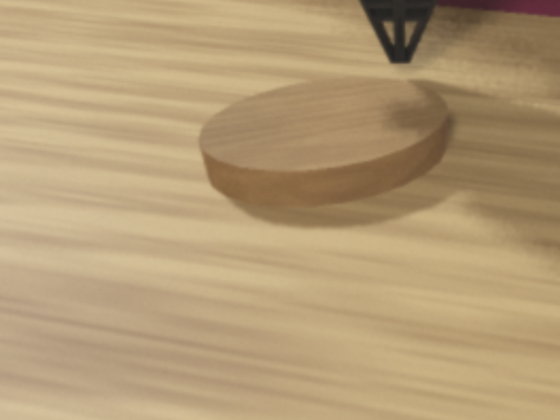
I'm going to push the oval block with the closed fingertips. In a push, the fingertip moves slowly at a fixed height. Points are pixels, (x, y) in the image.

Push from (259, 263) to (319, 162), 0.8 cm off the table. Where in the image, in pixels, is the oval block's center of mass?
(328, 138)

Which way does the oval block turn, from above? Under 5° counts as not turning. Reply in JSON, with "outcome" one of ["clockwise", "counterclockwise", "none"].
{"outcome": "none"}
